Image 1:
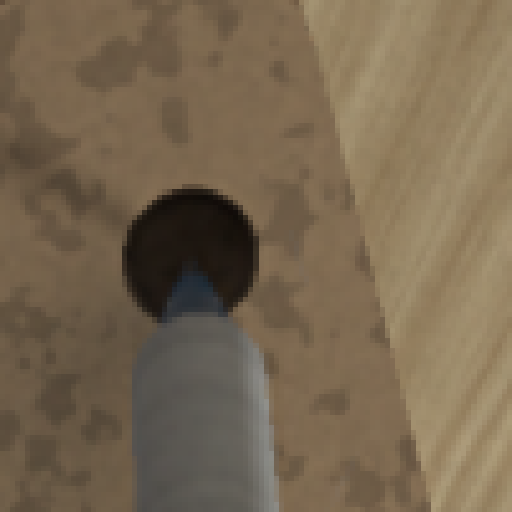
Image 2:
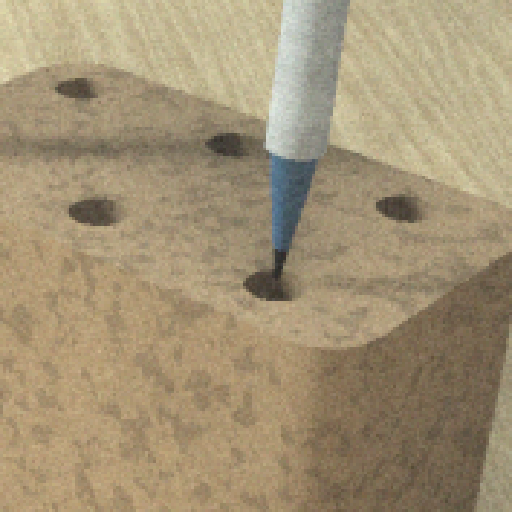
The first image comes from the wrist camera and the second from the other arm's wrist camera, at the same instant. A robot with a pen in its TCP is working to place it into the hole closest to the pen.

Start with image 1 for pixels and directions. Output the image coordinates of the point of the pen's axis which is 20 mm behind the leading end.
(199, 405)

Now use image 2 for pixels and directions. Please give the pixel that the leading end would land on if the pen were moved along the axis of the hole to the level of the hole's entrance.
(276, 285)

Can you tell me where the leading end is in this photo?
(277, 277)

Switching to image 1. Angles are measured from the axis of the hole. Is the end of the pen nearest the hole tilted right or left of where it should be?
right

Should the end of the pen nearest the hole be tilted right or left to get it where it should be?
left

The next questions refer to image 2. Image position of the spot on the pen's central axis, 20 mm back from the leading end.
(299, 120)

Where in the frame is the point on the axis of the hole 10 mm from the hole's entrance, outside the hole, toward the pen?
(282, 210)

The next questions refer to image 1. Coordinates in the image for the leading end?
(191, 265)

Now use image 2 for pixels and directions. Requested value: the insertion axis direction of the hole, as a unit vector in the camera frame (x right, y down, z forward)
[-0.03, 0.78, 0.63]

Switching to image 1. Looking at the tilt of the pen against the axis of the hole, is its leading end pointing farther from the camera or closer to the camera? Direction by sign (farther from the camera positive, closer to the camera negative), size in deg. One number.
1

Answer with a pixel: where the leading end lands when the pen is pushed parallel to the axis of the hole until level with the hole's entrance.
(189, 258)

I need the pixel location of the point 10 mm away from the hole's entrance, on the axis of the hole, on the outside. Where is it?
(206, 325)

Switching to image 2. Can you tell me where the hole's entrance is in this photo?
(276, 285)

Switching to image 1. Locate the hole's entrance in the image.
(190, 259)
